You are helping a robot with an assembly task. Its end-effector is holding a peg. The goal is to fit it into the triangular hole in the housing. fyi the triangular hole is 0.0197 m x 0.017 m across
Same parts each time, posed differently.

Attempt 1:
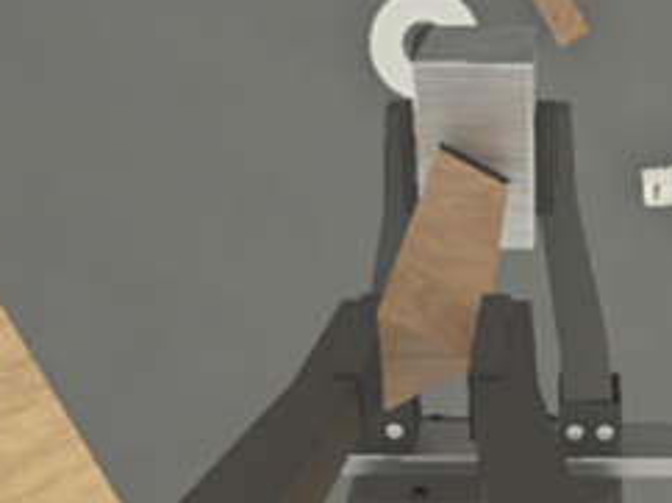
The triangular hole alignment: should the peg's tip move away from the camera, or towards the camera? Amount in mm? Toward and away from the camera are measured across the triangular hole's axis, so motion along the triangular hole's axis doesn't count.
0.0 mm
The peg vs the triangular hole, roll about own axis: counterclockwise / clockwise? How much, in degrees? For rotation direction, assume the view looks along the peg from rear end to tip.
0°
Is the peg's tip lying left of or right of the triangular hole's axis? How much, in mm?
0.0 mm
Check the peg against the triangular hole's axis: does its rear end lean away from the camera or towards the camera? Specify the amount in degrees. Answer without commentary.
0°
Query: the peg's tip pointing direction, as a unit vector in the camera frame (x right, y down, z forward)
[0.00, -0.42, 0.91]

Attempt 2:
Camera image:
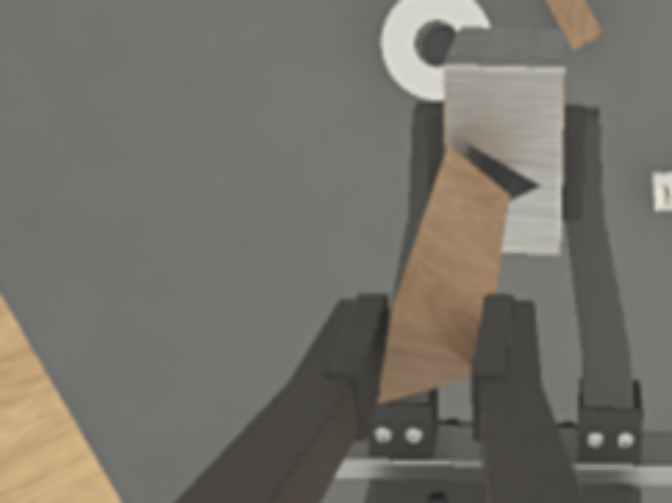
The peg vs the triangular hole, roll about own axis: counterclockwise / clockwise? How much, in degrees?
11° clockwise
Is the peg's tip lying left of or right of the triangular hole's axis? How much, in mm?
6.1 mm left
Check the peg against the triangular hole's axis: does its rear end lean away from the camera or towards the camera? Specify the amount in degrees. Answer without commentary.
0°
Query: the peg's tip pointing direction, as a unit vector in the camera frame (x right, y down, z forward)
[0.00, -0.42, 0.91]

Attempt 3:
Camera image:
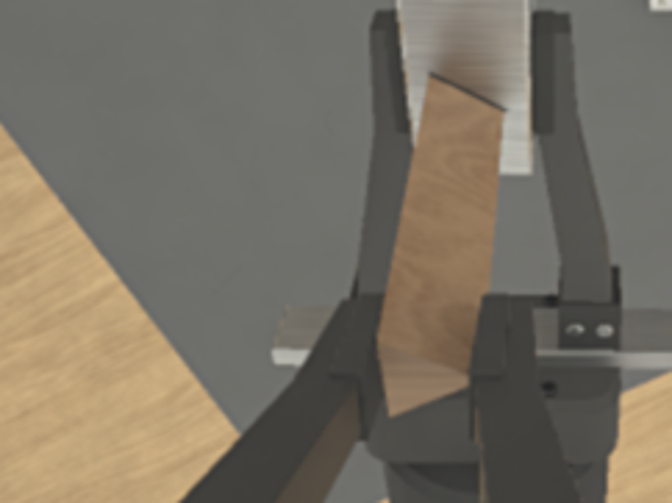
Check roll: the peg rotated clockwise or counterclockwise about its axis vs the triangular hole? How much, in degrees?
0°
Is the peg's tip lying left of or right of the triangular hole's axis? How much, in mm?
0.3 mm left
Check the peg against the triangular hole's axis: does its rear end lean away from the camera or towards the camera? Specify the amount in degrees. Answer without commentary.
0°
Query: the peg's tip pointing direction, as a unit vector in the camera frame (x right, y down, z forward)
[-0.01, -0.66, 0.75]

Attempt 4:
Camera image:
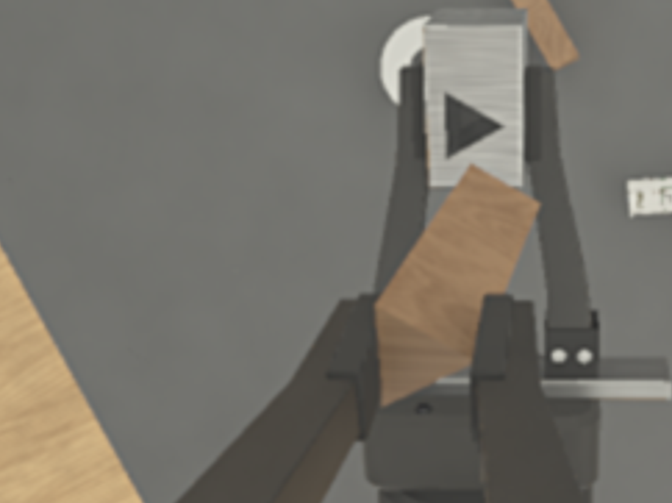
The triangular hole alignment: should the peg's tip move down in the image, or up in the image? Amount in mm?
4.8 mm up
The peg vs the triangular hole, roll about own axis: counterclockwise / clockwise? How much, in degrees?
0°
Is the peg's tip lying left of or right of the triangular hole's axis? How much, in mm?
12.2 mm right
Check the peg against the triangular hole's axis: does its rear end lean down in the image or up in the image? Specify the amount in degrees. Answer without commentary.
1° down
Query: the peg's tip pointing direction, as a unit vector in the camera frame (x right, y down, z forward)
[0.10, -0.37, 0.92]

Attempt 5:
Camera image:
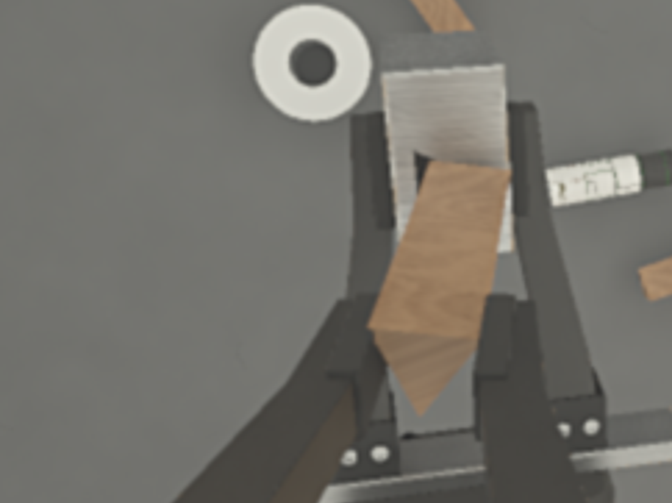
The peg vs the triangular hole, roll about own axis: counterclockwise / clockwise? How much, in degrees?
21° counterclockwise
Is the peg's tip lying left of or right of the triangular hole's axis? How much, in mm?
6.2 mm right
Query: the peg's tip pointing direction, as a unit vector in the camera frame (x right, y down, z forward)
[0.00, -0.42, 0.91]

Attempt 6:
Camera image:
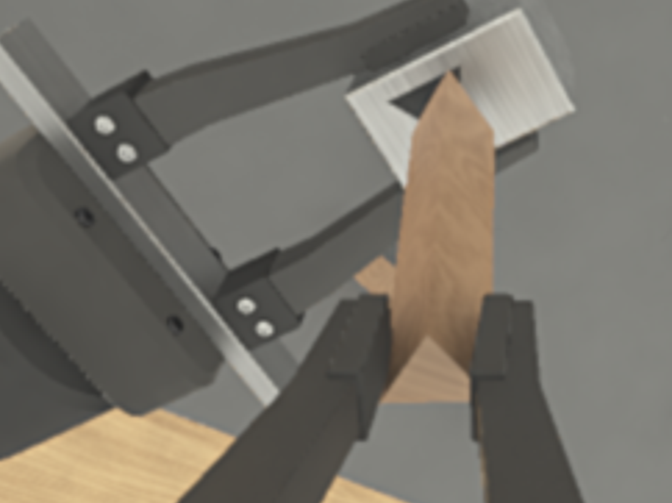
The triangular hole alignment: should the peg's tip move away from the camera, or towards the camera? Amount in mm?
3.5 mm away
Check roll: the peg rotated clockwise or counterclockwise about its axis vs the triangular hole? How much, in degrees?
33° counterclockwise
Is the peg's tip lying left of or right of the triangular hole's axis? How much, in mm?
3.8 mm right
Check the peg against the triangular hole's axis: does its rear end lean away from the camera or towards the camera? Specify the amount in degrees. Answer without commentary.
11° away
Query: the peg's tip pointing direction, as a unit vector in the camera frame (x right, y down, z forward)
[-0.05, -0.66, 0.75]

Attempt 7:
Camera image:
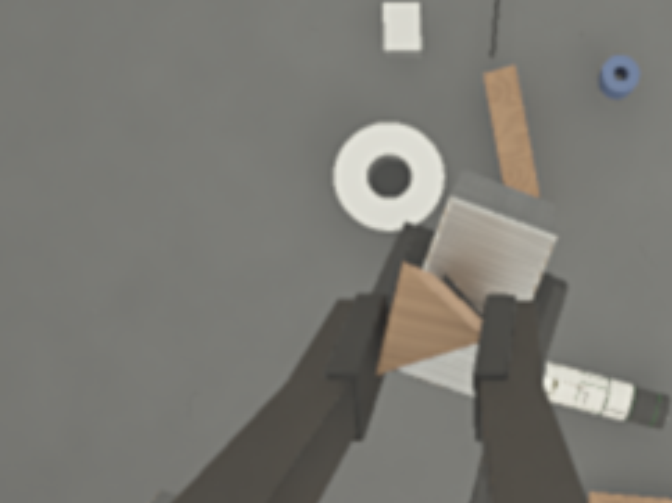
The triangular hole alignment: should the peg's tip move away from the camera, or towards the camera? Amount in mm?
1.3 mm away
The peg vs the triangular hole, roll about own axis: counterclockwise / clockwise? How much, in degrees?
8° counterclockwise
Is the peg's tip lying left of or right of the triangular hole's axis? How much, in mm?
1.8 mm left
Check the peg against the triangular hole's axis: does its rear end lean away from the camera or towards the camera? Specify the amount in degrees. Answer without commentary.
17° towards
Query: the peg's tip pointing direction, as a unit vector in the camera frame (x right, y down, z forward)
[-0.08, 0.04, 1.00]

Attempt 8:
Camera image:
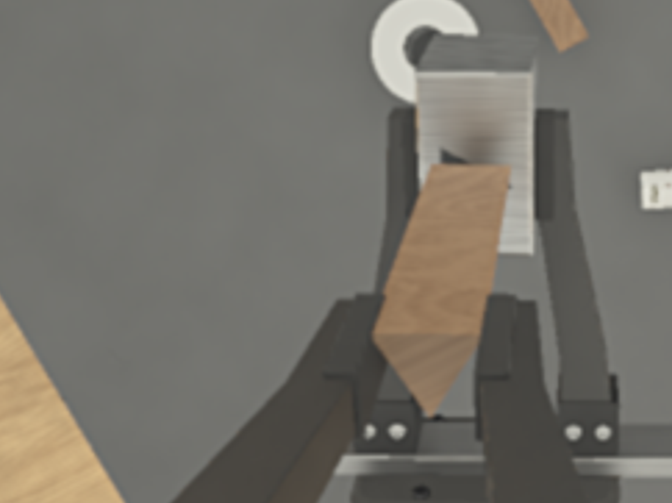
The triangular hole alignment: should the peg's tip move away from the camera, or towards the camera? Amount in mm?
3.9 mm away
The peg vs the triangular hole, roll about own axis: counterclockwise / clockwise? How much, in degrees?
30° counterclockwise
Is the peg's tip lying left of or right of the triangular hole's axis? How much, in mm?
1.5 mm right
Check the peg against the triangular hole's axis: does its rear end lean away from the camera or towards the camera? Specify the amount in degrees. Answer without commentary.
0°
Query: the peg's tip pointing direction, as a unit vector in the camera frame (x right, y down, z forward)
[0.00, -0.42, 0.91]
